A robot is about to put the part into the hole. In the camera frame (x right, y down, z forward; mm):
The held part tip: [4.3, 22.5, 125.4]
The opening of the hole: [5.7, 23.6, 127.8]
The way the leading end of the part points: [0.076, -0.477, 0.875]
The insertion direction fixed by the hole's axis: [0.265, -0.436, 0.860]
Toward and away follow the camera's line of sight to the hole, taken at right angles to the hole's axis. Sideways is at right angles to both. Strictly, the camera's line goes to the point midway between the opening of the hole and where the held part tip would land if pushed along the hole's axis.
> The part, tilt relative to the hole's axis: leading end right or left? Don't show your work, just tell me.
Left
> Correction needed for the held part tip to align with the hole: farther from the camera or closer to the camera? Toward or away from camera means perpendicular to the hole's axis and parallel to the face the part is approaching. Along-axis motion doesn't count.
Farther
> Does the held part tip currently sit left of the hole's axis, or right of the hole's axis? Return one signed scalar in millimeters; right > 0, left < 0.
-1
